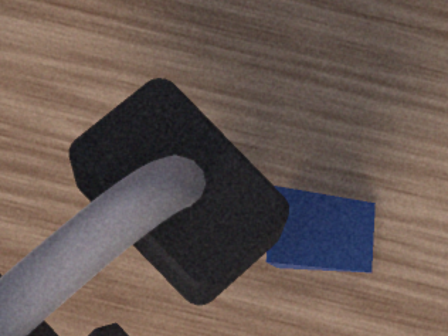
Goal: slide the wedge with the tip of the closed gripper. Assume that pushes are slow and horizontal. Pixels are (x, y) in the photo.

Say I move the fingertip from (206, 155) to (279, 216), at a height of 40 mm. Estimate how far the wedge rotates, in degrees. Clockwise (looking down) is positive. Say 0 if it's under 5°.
0
